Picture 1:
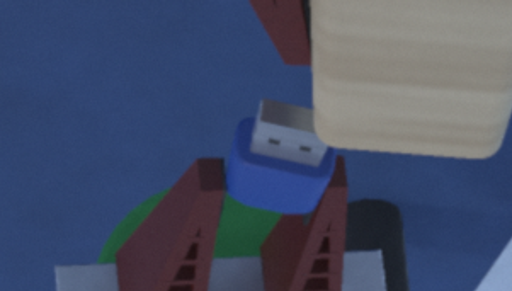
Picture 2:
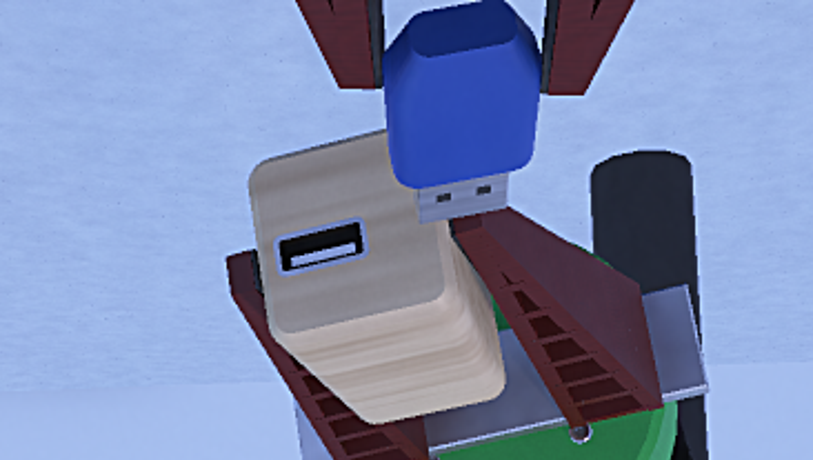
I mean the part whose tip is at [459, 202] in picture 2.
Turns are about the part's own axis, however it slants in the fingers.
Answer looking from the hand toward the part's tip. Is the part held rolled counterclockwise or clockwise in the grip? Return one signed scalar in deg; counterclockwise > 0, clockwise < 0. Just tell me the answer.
14
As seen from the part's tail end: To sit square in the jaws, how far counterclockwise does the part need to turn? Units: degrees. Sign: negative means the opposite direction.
-14
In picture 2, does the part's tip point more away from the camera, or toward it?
Away
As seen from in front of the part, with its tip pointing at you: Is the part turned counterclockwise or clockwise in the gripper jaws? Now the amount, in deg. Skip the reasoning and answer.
Clockwise, 14°
